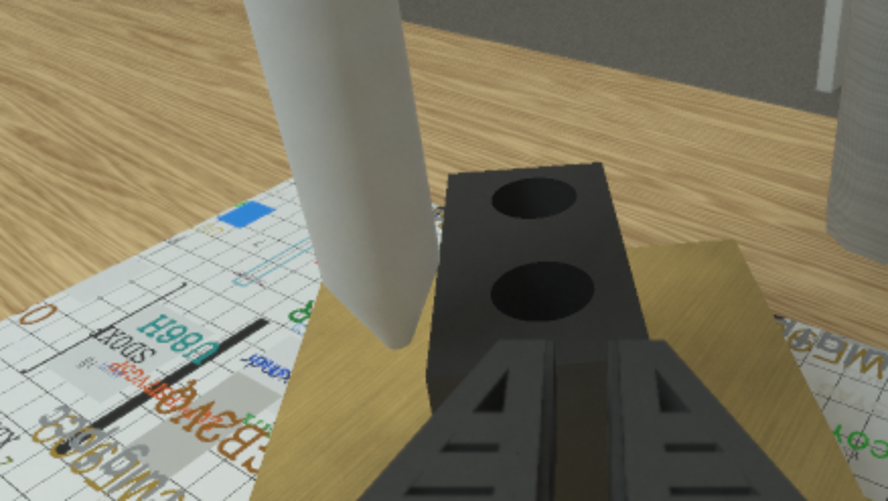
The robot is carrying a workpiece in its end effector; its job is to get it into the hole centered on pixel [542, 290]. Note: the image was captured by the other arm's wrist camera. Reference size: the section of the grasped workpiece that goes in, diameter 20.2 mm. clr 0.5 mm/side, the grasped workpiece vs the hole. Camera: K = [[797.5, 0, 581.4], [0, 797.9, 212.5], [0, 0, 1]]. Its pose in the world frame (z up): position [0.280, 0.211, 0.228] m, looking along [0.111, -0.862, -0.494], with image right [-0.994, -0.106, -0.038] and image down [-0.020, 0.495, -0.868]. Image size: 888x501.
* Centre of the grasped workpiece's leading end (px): [398, 339]
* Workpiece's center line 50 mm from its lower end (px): [344, 95]
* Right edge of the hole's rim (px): [593, 282]
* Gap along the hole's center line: 2 mm
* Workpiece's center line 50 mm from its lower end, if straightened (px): [349, 82]
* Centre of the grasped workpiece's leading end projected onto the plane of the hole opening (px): [399, 347]
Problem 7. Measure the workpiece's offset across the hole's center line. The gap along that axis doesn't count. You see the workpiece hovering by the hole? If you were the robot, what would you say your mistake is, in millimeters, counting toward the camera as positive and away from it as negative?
+12 mm
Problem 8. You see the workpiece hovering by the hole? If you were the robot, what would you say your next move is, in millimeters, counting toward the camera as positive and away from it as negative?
-12 mm
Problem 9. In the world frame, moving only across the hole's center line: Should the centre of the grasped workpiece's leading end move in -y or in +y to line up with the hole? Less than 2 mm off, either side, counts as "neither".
-y
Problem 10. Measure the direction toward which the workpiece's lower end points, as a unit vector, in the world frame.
[0.02, -0.09, -1.00]
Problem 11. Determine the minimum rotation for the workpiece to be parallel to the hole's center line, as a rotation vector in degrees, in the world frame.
[5, 1, 0]
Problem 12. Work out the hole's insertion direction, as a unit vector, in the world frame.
[0.00, 0.00, -1.00]
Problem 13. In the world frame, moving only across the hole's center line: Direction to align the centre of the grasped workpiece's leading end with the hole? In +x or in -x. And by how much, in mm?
-x, 24 mm
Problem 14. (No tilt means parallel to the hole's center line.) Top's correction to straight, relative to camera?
5° away from the camera.
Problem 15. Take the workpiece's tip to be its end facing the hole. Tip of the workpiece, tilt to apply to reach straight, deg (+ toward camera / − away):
5°
